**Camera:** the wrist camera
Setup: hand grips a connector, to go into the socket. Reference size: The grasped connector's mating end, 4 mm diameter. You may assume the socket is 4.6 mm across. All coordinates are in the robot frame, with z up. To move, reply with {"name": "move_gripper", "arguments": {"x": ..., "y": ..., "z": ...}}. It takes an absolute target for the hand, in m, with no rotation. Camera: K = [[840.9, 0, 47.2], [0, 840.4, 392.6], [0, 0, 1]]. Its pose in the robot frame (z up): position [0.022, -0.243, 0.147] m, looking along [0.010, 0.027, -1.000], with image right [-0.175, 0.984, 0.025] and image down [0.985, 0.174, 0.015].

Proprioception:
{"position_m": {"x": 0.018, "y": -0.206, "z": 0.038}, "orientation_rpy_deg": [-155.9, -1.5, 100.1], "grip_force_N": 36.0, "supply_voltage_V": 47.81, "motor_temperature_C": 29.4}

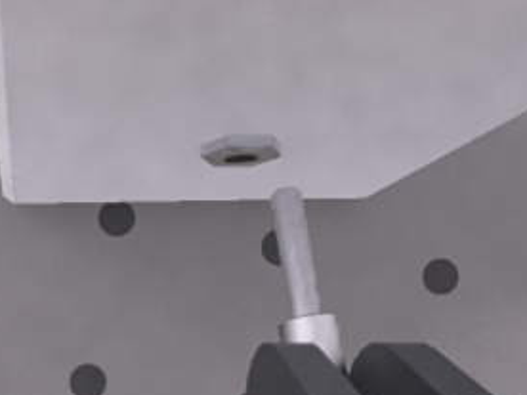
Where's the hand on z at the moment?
0.038

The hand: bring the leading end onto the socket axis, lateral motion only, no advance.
{"name": "move_gripper", "arguments": {"x": 0.019, "y": -0.212, "z": 0.038}}
